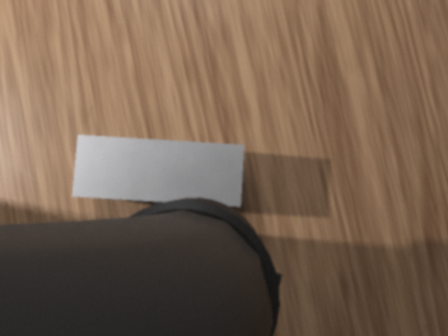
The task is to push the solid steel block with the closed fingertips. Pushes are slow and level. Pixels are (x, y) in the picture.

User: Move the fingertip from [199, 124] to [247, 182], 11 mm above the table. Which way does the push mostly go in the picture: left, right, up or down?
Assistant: down

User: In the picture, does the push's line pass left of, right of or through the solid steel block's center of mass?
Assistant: Right of it

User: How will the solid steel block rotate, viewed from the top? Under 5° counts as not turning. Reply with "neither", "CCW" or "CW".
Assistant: CW
